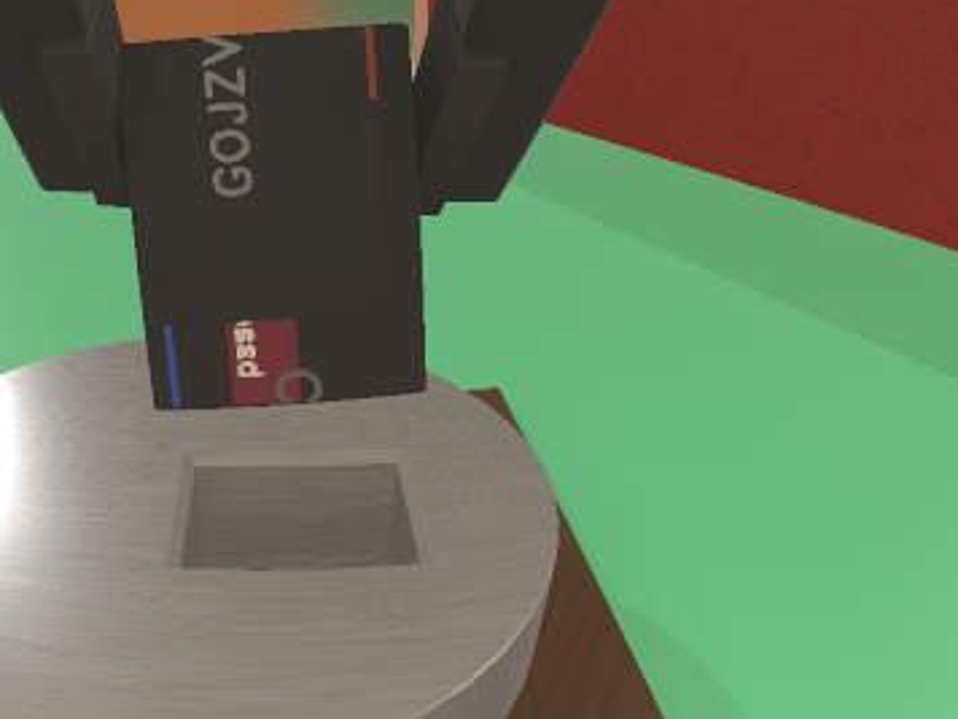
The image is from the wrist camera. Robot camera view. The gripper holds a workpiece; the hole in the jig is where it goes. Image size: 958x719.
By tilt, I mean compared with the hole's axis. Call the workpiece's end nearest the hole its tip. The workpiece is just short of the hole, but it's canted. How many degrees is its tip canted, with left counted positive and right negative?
-3.8°
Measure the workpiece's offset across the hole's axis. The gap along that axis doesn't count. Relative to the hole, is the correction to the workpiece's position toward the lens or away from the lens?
Away from the lens
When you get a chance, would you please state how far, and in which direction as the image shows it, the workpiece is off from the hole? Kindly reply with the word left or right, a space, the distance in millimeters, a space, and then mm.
left 1.3 mm
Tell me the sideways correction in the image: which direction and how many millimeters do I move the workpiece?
Right, 1.3 mm
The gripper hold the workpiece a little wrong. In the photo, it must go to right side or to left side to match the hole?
Right side
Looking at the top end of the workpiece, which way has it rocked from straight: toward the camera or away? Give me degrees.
Away from the camera, 5.8°
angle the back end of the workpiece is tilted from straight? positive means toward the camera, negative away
-5.8°
